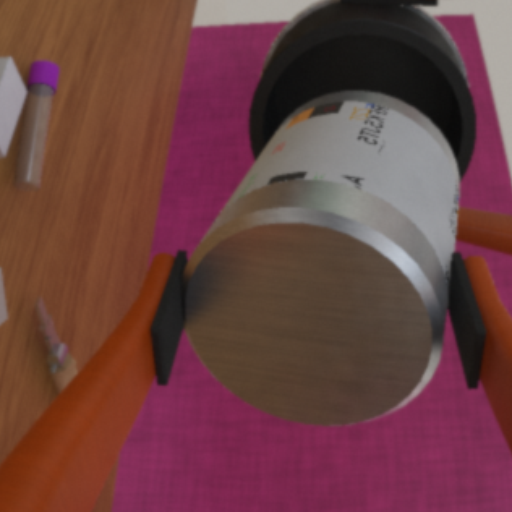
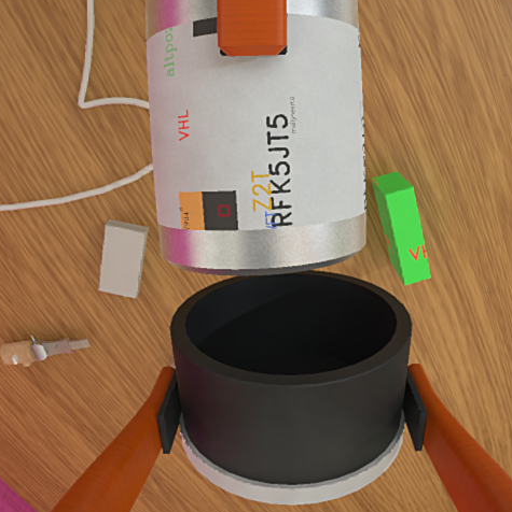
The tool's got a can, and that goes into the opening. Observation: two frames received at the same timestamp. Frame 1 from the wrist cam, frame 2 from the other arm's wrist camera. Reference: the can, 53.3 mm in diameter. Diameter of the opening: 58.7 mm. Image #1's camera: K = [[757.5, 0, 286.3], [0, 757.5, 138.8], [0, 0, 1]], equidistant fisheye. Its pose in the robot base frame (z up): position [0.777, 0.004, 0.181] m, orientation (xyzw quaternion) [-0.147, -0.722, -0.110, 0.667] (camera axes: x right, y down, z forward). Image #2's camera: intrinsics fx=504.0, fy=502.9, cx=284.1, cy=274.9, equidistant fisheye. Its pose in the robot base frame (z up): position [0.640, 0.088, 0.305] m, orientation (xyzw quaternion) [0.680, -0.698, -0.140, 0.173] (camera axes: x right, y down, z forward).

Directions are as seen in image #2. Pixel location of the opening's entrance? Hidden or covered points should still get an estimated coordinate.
(291, 315)

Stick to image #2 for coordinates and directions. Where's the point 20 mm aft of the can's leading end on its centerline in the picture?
(259, 174)

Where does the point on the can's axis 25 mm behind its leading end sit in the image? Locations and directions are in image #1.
(345, 225)

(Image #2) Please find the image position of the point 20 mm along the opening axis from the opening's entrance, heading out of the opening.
(290, 247)

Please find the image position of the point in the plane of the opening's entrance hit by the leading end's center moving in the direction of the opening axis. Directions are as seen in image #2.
(265, 315)

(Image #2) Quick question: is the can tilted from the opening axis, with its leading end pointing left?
No

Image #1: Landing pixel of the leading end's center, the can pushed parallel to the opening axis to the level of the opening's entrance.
(362, 154)

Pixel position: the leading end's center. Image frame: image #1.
(361, 181)

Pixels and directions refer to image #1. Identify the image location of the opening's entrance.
(362, 132)

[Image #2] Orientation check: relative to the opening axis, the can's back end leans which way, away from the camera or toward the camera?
Away

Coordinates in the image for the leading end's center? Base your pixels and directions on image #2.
(263, 250)

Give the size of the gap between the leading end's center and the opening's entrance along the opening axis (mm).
19.3

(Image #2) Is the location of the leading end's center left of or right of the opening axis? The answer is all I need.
Left

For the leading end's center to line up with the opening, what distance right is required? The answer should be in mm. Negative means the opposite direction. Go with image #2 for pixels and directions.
7.0

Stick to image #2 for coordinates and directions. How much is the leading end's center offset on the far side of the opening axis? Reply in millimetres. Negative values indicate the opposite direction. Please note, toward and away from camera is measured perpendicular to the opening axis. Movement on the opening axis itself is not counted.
0.0

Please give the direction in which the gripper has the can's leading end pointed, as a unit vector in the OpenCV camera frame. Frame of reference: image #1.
[0.24, -0.38, 0.89]
